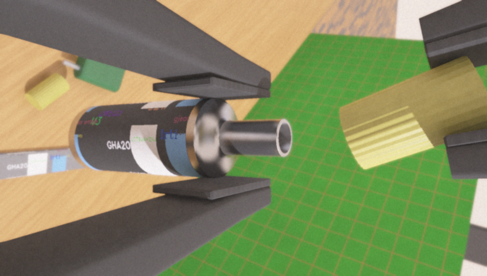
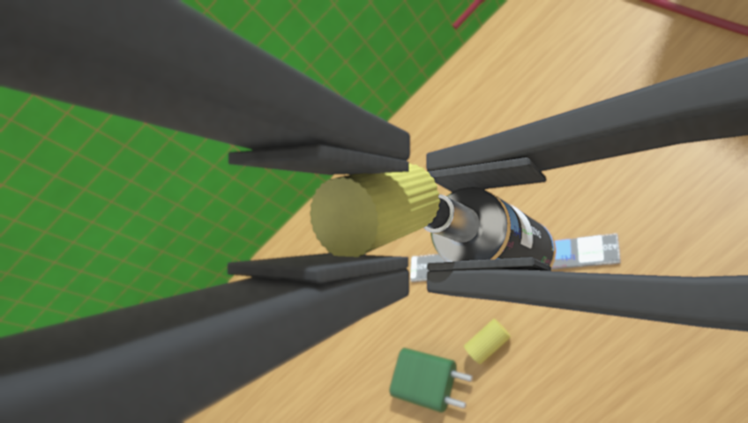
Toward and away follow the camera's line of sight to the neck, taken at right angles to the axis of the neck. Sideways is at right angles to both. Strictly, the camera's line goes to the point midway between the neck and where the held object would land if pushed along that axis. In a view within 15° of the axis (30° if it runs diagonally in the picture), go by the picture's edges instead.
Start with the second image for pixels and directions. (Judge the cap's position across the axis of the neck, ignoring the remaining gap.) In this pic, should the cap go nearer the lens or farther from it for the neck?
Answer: Farther
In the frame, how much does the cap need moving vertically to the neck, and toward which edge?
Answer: 0.9 mm, toward the bottom edge
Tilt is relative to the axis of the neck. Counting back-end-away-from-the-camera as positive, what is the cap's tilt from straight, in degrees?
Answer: -8.8 degrees
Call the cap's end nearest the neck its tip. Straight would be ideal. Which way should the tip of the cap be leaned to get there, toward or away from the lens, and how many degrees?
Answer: Toward the lens, 8.8°
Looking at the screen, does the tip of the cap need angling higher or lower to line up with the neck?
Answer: Lower
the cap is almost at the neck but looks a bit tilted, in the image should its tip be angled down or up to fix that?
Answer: its tip should be angled down.
